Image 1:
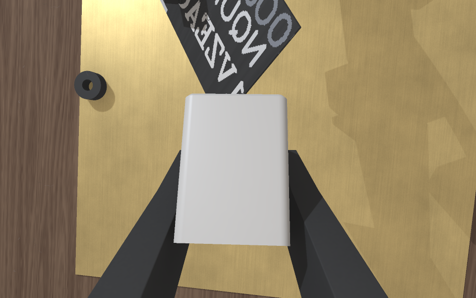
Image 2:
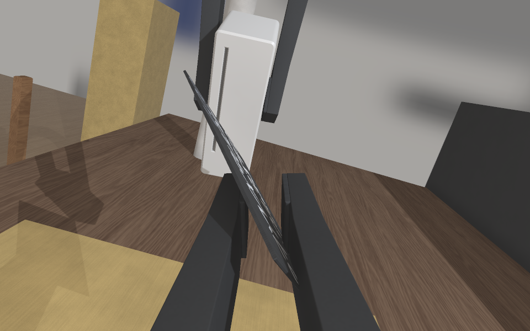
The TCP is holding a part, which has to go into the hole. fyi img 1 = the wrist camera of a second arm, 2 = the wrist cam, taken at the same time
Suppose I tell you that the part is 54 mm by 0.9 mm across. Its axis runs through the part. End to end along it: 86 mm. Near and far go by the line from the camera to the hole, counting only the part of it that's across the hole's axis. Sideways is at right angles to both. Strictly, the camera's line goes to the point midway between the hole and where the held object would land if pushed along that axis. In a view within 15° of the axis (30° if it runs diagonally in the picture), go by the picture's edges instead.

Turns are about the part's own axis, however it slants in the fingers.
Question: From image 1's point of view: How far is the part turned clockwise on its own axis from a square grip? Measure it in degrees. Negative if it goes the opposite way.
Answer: 22
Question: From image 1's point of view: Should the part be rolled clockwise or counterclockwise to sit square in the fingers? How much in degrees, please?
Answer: Counterclockwise, 22°
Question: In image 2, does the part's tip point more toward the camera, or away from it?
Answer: Away
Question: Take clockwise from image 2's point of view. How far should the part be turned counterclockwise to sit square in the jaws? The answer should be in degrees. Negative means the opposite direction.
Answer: -22
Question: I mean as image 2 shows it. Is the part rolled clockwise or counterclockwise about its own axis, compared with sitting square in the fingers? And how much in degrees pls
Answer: Counterclockwise, 22°
